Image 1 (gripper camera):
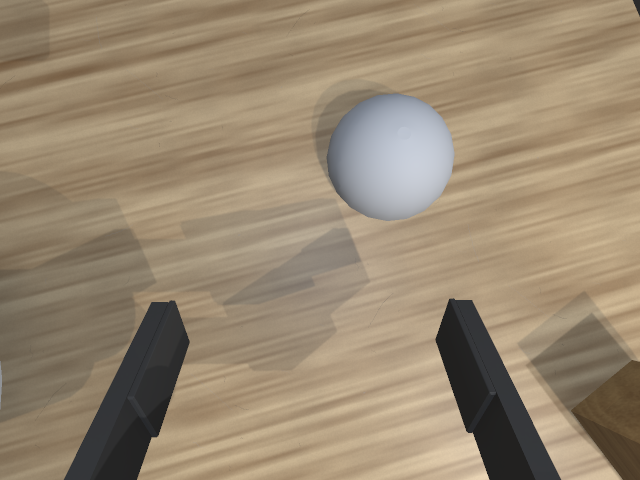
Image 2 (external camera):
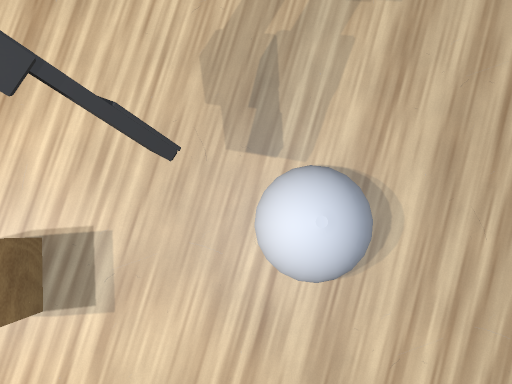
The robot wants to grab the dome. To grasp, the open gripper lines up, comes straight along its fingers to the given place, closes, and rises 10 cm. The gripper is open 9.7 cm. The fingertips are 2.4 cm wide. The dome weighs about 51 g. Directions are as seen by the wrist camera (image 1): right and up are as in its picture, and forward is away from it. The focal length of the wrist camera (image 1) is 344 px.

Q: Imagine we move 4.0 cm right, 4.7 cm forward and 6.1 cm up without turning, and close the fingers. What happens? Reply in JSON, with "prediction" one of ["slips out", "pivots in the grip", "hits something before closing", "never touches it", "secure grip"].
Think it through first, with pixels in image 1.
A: Open fingertips: [297, 180] and [486, 180]
Their height above the table: 1.4 cm
Way in: clear.
The fingers overlap it by 1.3 cm from their tips.
They meet a corner or a slope.
That's too steep for friction to hold.
Answer: {"prediction": "slips out"}
